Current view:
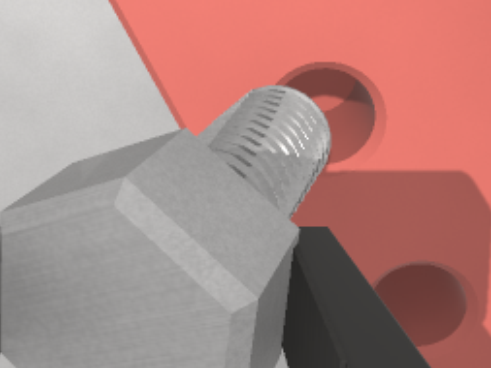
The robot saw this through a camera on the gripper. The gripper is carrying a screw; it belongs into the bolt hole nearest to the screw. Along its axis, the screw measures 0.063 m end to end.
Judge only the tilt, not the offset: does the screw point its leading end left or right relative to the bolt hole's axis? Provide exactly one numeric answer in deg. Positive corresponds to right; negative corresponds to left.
18.2
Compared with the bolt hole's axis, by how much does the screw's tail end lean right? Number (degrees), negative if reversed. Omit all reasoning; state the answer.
-18.2
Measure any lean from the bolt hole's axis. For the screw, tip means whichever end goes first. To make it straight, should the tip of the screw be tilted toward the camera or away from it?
The tip should be tilted 3.7° toward the camera.
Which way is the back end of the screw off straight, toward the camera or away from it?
Toward the camera, by 3.7°.
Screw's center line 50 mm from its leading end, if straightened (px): (289, 294)
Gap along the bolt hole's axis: 9.7 mm
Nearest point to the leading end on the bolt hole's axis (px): (328, 139)
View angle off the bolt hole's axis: 21.7°
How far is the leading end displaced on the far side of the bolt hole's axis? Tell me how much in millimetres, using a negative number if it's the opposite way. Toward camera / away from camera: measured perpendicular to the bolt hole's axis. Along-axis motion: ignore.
-2.4
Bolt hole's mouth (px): (324, 120)
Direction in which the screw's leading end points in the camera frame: [0.37, -0.25, 0.90]
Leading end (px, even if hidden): (280, 133)
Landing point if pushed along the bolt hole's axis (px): (279, 115)
